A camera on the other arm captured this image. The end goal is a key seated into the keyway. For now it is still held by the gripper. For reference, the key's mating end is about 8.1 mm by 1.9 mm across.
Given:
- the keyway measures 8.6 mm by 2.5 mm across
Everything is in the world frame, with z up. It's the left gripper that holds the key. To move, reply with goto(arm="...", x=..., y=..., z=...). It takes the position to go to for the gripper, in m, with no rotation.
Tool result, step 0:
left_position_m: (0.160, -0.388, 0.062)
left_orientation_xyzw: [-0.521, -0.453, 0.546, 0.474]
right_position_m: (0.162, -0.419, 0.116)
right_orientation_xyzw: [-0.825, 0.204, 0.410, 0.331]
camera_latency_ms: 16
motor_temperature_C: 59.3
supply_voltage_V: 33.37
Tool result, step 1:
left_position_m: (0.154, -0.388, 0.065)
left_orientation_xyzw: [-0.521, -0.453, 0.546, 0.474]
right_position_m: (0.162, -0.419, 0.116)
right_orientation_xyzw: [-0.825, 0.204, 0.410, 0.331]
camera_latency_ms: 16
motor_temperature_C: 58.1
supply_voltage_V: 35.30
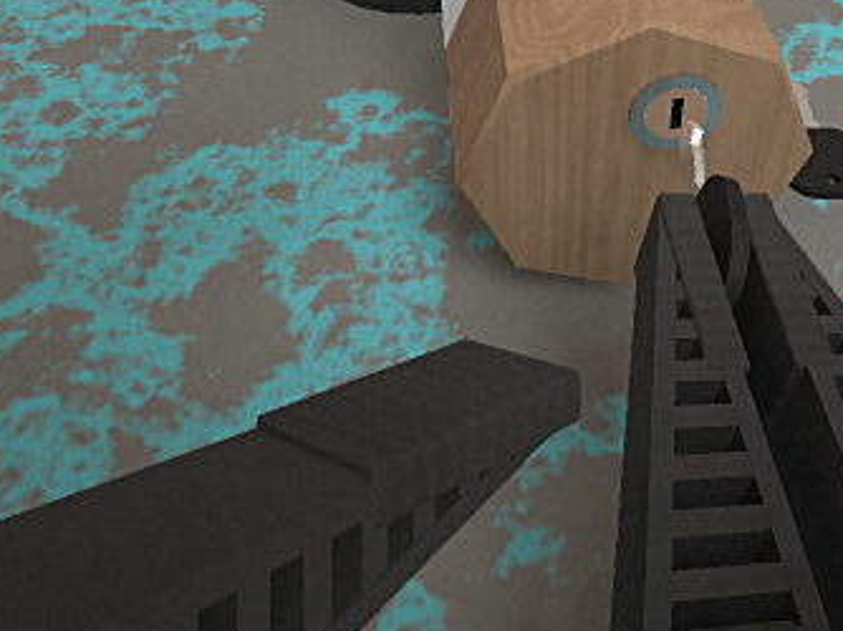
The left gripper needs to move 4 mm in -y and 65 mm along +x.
goto(arm="left", x=0.219, y=-0.392, z=0.065)
